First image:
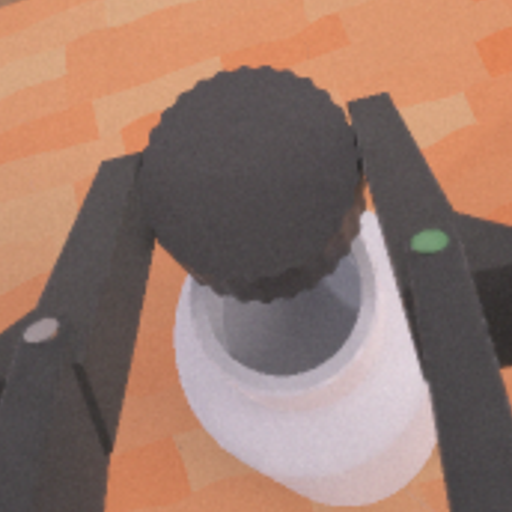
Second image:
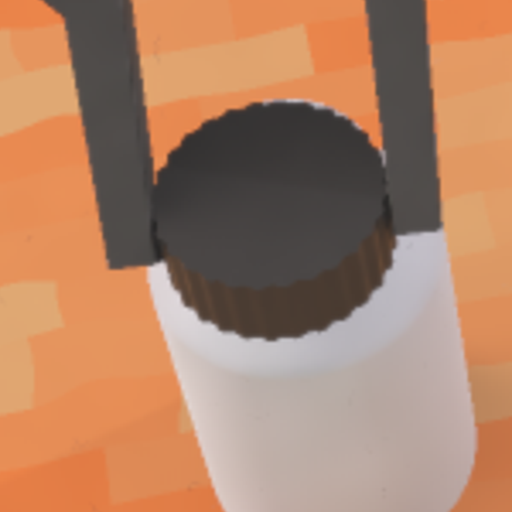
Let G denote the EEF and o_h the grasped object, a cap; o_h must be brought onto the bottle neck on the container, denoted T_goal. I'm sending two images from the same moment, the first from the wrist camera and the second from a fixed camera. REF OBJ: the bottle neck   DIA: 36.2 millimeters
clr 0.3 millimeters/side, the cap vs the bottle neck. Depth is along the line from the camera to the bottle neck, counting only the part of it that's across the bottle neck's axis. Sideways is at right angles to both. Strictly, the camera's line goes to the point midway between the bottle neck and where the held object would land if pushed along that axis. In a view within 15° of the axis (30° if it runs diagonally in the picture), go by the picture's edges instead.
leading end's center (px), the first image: (262, 194)
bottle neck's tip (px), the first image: (282, 289)
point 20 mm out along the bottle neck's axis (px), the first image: (262, 255)
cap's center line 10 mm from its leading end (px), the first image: (252, 176)
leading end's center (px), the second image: (281, 245)
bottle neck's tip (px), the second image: (278, 176)
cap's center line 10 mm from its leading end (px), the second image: (273, 211)
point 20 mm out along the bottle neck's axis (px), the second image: (262, 109)
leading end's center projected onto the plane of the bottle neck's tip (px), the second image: (284, 255)
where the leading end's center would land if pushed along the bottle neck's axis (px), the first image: (265, 200)
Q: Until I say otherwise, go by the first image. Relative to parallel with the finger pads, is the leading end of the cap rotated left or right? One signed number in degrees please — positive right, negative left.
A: 0
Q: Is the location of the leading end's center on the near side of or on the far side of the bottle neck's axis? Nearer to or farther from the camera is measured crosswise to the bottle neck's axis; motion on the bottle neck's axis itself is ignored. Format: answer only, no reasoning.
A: far side
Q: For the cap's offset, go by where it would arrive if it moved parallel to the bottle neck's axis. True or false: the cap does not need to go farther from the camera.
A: True
